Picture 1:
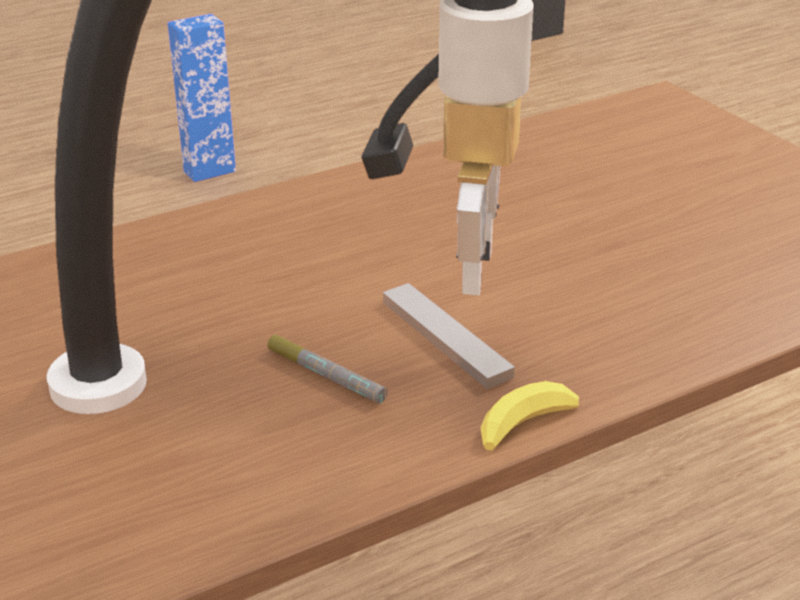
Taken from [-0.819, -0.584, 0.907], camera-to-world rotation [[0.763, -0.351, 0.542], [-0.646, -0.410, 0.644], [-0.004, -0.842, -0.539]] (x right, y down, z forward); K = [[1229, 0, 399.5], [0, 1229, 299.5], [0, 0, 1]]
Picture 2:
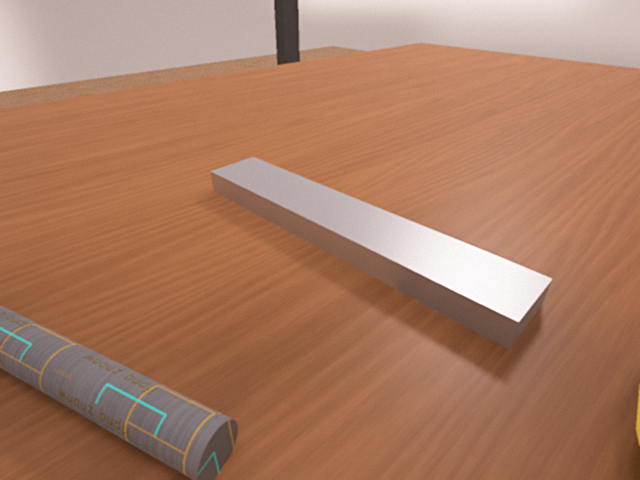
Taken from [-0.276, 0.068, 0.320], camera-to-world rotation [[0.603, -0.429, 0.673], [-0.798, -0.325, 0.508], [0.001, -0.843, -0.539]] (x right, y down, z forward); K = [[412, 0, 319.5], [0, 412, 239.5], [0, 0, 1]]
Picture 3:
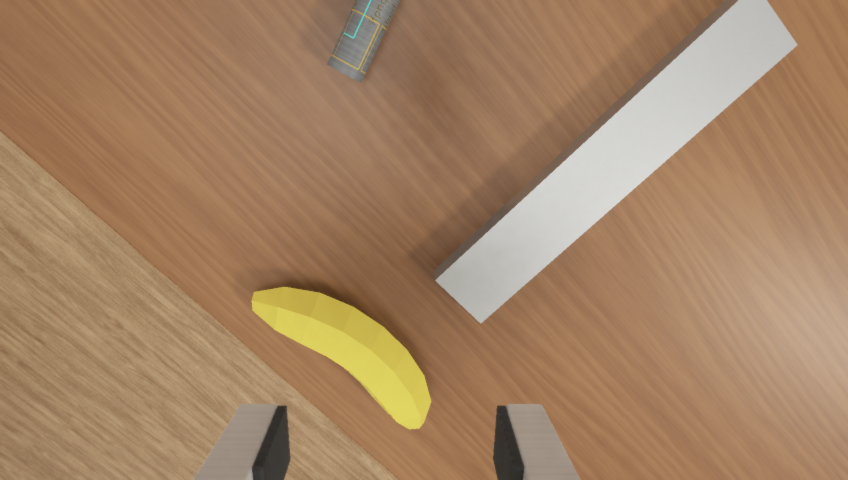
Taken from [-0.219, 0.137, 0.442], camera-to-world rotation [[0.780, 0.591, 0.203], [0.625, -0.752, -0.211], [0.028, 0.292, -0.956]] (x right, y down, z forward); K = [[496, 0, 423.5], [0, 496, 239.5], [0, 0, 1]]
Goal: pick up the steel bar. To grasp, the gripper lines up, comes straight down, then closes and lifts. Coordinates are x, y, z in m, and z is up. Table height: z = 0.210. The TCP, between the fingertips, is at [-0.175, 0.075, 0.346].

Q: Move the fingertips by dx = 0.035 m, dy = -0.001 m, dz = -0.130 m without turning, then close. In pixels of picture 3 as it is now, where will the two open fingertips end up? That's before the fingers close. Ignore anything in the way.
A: [409, 295] and [503, 296]

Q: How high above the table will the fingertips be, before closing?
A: 0.005 m

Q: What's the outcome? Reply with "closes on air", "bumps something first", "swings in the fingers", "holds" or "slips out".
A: bumps something first

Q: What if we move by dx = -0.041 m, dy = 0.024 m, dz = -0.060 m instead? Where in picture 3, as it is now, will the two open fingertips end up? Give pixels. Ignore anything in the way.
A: [268, 188] and [417, 190]

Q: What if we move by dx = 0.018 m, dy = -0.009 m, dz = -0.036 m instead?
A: [346, 404] and [498, 405]
